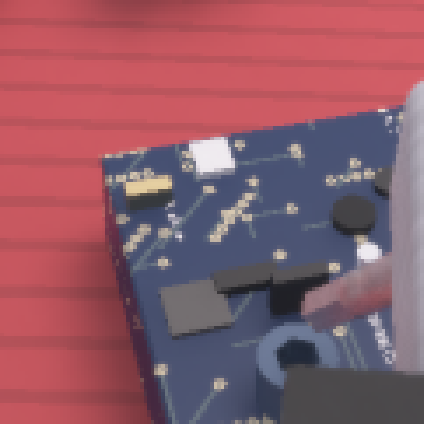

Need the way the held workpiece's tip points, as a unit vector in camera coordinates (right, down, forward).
[-0.54, 0.39, 0.74]

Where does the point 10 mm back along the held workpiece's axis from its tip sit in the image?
(358, 294)

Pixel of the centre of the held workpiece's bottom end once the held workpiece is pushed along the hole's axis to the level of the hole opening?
(315, 347)

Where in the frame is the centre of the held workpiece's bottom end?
(318, 311)

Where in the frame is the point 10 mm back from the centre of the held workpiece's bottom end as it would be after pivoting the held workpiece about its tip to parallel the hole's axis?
(323, 264)

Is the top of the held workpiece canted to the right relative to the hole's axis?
Yes

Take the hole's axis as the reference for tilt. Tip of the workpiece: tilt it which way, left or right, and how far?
30° to the right

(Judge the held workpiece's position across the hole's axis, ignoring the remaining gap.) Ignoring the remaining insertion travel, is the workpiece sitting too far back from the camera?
Yes.

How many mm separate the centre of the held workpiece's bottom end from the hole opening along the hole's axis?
8 mm

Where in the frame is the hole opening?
(298, 356)

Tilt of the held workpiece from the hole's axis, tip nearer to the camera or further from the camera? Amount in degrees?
20° further

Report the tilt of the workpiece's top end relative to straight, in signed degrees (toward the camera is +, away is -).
+20°

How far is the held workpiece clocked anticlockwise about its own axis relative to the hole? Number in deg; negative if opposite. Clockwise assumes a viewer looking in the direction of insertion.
-19

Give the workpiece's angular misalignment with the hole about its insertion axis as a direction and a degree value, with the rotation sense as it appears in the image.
clockwise 19 deg

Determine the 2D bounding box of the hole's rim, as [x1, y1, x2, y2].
[275, 338, 320, 375]
